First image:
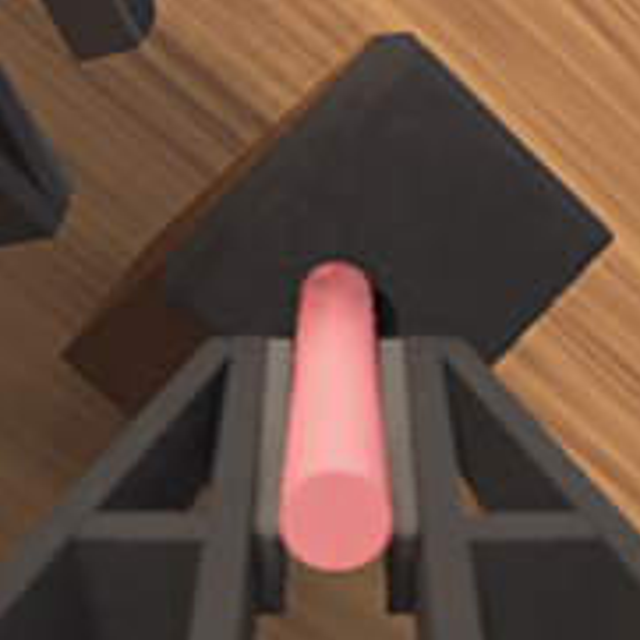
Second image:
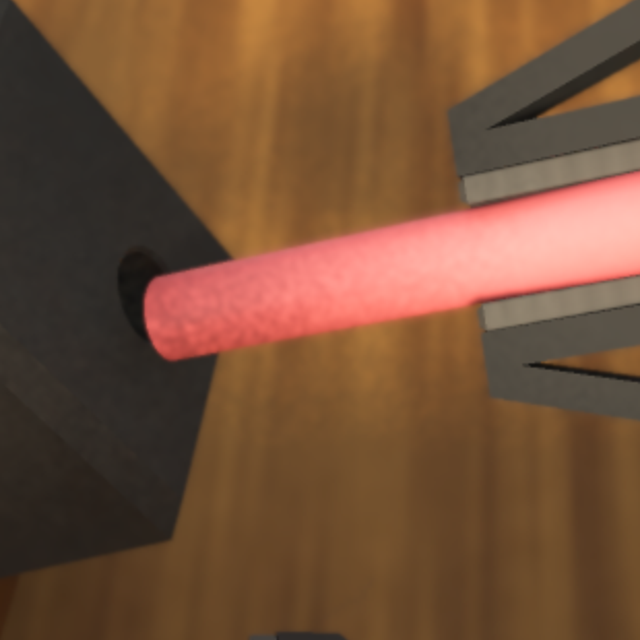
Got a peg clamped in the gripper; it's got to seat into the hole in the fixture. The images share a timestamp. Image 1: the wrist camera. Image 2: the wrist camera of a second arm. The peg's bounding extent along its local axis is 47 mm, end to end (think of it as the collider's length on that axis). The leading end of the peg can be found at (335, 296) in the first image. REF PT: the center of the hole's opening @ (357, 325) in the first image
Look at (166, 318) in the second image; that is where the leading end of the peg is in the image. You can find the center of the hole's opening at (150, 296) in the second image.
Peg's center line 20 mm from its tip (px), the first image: (335, 367)
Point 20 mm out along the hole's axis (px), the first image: (388, 379)
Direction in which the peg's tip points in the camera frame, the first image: [0.00, -0.23, 0.97]
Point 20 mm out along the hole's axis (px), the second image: (389, 213)
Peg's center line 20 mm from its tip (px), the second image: (434, 264)
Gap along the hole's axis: 3.1 mm
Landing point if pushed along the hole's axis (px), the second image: (132, 330)
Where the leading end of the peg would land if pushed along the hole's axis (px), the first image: (332, 289)
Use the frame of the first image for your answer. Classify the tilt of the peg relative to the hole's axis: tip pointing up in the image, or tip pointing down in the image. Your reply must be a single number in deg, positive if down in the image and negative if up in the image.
-4
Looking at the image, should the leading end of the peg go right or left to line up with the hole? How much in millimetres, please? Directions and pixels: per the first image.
Right, 2.3 mm
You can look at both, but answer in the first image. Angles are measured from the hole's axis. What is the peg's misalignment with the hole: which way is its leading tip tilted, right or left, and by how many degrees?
Right, 6 degrees
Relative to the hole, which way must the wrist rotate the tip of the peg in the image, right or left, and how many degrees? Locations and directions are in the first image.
Left, 6 degrees
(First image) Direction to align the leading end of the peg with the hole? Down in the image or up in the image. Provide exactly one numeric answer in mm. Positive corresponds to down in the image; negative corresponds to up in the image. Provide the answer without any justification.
+3.3
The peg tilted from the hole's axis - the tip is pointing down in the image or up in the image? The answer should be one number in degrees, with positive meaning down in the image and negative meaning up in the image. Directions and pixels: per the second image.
-6
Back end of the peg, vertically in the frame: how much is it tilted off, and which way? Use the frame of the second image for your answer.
6°, down
